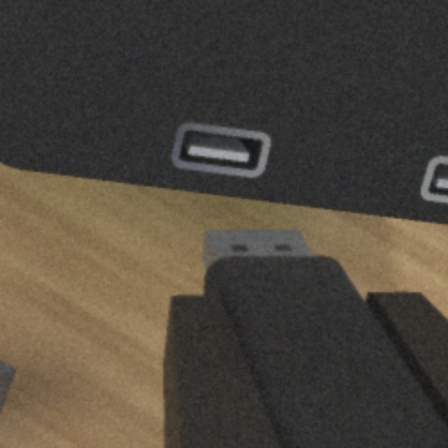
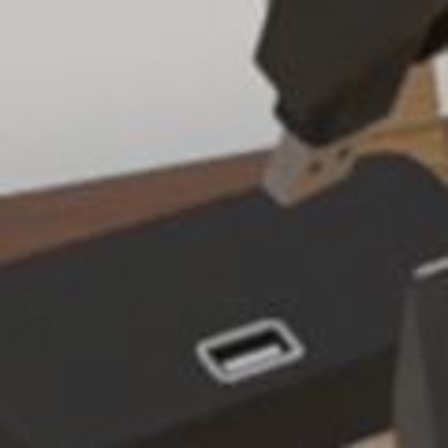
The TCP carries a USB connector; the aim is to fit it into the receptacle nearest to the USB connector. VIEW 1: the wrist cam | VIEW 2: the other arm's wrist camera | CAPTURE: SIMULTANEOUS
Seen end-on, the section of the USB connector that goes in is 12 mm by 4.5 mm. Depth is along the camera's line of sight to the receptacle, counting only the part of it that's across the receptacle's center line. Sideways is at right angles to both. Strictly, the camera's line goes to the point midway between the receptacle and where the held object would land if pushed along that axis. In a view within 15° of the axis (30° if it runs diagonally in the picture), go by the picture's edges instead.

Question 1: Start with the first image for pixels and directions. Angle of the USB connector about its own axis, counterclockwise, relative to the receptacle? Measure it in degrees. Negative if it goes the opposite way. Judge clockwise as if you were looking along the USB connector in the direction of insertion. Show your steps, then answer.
Across its leading end, its midline runs from (202, 245) to (296, 244)
Matched to the receptacle, that would run from (203, 238) to (295, 250)
So it's rolled about 8° counterclockwise
So: 8
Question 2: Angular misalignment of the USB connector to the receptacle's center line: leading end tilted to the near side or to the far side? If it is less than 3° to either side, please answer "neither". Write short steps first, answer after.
Leading end at (249, 244)
30 mm back along its center line: (311, 370)
If it were straight, that would be at (315, 360)
The difference has a component of 6.9 px to the far side
At about 8.47 px/mm, that's 6.9 / 8.47 = 0.8 mm
Its rear end leans asin(0.8 / 30) = 2° that way, so its leading end points to the near side
So: neither
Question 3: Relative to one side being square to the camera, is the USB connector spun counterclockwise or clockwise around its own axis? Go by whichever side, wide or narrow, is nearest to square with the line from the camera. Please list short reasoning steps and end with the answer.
Across its leading end, its midline runs from (202, 245) to (296, 244)
Square to the camera, that would run from (206, 264) to (293, 224)
So it's rolled about 28° clockwise
So: Clockwise
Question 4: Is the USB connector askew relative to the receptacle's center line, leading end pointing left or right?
Right
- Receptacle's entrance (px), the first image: (221, 150)
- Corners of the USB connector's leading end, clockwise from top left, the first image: (204, 229), (298, 228), (294, 260), (201, 261)
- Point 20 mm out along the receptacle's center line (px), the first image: (249, 194)
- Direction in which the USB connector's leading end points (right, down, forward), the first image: [0.00, -0.40, 0.92]
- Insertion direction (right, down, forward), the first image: [-0.01, -0.36, 0.93]
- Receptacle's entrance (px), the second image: (249, 350)
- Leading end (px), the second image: (304, 180)
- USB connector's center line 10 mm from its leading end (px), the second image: (326, 125)
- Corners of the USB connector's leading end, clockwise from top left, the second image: (260, 185), (324, 154), (348, 176), (284, 207)
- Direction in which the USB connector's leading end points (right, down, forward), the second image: [-0.19, 0.72, 0.67]
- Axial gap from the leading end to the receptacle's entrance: 35.3 mm
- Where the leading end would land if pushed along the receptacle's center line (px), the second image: (239, 364)
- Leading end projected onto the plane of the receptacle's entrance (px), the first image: (200, 157)
